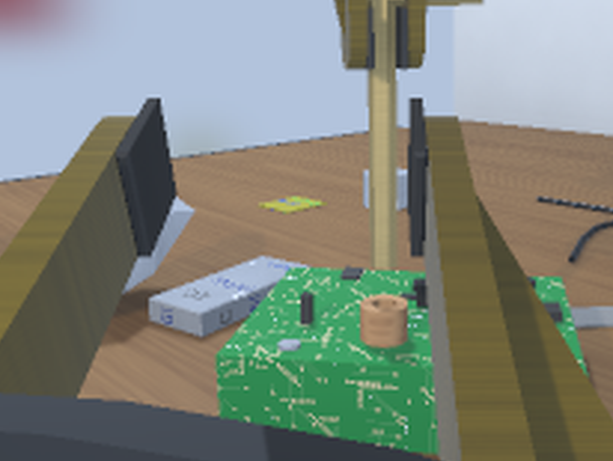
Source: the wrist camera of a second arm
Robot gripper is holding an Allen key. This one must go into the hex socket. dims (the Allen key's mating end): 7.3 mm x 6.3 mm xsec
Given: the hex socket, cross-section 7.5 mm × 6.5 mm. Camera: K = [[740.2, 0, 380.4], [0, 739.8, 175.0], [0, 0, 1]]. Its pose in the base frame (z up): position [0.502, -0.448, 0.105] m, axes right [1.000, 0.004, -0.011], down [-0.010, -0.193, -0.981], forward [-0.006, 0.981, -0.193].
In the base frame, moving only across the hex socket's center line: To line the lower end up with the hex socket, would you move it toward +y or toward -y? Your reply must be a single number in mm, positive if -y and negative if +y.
0

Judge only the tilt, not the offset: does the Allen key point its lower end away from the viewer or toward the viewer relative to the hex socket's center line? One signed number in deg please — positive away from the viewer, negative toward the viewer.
-1

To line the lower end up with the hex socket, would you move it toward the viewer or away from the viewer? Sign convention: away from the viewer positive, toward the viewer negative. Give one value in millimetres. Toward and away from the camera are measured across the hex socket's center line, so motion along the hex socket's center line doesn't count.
0

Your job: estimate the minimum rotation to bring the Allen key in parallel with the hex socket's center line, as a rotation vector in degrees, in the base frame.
[1, 0, 0]

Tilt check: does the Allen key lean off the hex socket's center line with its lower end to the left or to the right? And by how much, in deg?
0 degrees

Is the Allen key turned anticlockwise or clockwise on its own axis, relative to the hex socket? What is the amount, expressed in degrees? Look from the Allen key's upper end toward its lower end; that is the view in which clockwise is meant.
Hard to tell from this view: probably between 34 degrees clockwise and 16 degrees anticlockwise. A closer look or another angle would help.

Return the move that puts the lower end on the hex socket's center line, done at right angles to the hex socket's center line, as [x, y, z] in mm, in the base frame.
[0.0, 0.0, 0.0]
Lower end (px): [383, 267]
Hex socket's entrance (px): [384, 303]
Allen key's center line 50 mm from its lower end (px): [382, 77]
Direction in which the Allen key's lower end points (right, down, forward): [0.01, 0.98, 0.18]
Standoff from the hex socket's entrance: 10 mm
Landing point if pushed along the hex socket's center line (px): [384, 303]
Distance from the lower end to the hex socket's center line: 0 mm
